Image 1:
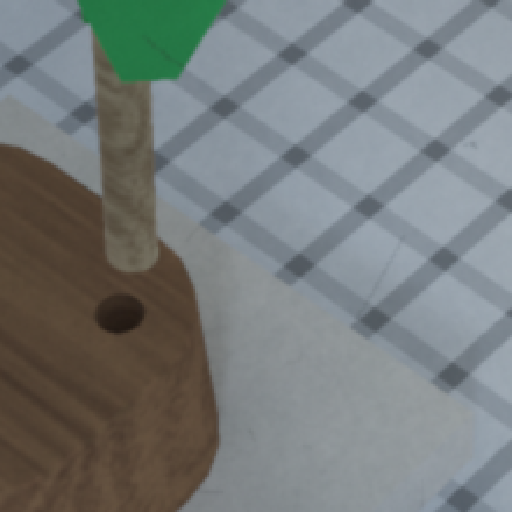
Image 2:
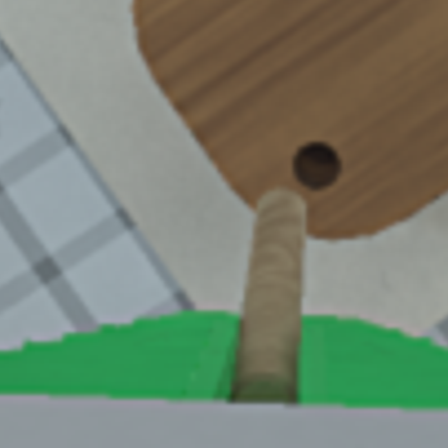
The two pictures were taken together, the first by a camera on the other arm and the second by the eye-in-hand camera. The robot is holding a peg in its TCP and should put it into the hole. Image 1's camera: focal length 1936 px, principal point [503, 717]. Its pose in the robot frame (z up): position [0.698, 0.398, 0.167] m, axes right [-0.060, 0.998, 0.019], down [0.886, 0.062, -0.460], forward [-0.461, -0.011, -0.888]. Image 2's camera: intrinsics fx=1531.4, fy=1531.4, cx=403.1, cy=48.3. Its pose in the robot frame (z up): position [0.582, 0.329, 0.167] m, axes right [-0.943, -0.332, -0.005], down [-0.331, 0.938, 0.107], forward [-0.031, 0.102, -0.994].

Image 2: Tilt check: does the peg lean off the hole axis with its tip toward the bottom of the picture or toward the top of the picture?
up
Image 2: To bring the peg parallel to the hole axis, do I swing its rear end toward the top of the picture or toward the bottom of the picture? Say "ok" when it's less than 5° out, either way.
up
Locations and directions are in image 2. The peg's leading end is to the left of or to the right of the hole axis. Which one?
left
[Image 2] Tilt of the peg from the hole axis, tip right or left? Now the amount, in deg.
3° left
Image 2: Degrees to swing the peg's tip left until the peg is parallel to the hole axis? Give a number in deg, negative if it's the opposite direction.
-3
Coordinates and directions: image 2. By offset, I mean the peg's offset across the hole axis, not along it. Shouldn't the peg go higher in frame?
Yes
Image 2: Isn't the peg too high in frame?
No
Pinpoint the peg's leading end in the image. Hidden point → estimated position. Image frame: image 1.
[132, 257]
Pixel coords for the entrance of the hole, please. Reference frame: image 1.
[119, 313]
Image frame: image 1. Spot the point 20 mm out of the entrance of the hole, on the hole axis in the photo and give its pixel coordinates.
[83, 162]
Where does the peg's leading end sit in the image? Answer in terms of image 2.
[281, 211]
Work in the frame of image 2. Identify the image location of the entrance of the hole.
[316, 165]
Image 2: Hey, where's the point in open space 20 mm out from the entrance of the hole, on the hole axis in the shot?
[301, 210]
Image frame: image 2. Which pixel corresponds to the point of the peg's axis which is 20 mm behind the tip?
[273, 297]
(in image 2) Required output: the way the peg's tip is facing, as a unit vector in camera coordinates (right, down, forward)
[-0.05, -0.23, 0.97]
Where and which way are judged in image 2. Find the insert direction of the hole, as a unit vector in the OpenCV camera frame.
[0.00, -0.11, 0.99]
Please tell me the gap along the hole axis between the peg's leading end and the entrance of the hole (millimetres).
10
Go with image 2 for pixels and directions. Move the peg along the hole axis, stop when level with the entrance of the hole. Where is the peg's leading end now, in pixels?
[290, 189]
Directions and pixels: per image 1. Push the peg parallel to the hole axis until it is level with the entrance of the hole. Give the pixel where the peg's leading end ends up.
[148, 329]
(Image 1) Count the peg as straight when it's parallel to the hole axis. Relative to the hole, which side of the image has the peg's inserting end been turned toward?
Left
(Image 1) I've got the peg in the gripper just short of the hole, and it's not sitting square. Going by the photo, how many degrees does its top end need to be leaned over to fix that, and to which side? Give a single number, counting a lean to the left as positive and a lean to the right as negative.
7°
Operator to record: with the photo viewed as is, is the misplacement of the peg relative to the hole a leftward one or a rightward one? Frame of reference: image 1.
Rightward
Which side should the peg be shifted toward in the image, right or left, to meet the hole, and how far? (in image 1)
Left, 2 mm
